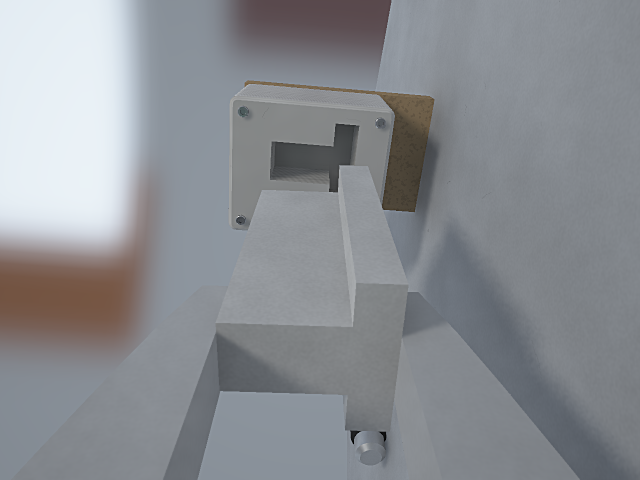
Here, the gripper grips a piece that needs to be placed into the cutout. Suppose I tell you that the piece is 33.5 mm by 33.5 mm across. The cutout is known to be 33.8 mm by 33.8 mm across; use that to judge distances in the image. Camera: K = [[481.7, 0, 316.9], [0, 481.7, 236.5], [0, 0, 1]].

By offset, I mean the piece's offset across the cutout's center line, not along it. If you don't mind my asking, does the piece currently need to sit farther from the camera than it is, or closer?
closer
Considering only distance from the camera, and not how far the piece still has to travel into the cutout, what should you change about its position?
Move it closer to the camera
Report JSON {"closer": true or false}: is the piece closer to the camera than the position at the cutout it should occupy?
{"closer": false}
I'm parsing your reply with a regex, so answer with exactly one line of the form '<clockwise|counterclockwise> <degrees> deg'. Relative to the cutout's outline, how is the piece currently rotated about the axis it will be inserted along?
counterclockwise 3 deg
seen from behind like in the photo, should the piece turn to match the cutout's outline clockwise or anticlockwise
clockwise
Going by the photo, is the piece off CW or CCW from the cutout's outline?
It's off 3° CCW.
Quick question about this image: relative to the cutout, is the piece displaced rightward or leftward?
It's displaced rightward.
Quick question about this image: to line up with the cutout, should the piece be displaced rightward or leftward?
It should be displaced leftward.
